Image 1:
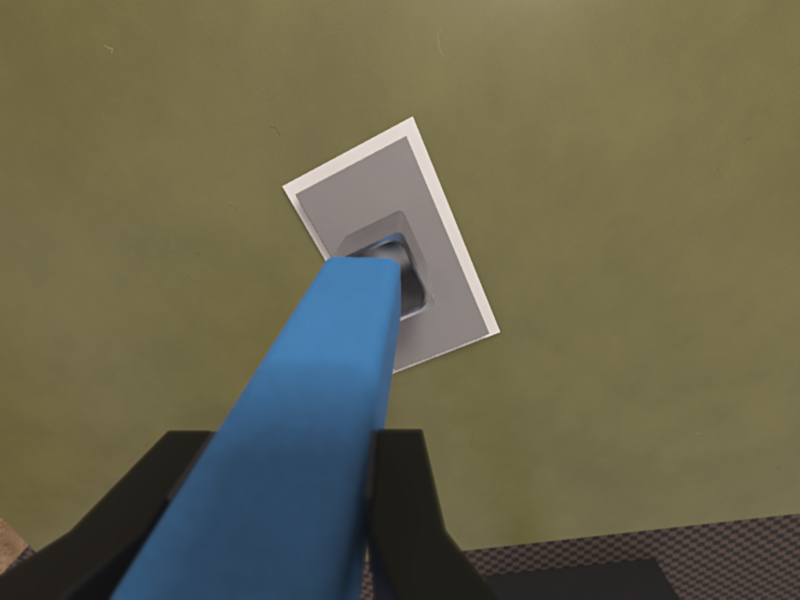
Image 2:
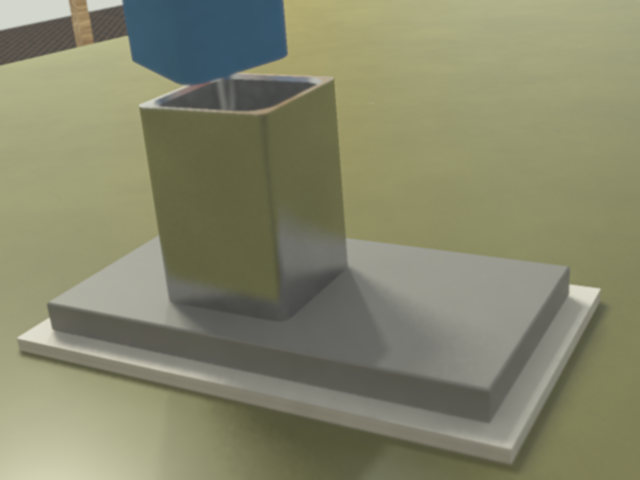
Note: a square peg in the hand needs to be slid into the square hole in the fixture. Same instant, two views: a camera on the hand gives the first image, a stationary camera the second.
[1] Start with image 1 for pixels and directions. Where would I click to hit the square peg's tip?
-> (363, 292)

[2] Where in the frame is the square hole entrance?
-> (380, 286)

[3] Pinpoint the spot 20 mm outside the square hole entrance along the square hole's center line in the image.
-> (377, 307)

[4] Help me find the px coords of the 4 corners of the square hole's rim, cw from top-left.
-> (329, 269), (398, 237), (429, 303), (365, 330)

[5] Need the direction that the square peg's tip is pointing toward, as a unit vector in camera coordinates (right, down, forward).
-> [0.08, -0.52, 0.85]

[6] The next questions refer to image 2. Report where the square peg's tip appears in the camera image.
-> (209, 56)

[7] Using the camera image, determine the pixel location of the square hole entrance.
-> (238, 91)

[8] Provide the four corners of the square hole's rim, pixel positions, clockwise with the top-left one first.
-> (148, 104), (220, 74), (325, 78), (260, 111)

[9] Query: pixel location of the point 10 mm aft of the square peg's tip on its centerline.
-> (203, 12)

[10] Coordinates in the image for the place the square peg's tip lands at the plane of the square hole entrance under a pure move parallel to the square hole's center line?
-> (214, 95)

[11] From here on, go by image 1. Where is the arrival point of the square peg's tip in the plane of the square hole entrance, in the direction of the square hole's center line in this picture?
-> (366, 283)

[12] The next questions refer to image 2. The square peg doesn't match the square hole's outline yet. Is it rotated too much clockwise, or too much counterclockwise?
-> It's rotated too much clockwise.

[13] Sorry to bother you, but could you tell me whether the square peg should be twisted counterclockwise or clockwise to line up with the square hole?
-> Counterclockwise

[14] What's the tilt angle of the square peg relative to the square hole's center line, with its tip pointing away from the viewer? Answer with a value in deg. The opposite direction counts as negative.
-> 7.9

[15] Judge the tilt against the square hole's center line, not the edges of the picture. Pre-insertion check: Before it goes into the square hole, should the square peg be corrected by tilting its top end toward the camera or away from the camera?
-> Its top end should be tilted 7.9° away from the camera.

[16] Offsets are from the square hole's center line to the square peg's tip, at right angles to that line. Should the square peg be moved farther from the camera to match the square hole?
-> Yes

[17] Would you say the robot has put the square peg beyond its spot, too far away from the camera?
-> No

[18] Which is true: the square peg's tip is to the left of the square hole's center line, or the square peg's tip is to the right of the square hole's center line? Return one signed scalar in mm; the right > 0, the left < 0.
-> -6

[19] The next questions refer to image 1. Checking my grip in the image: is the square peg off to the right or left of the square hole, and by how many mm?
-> Left, 6 mm
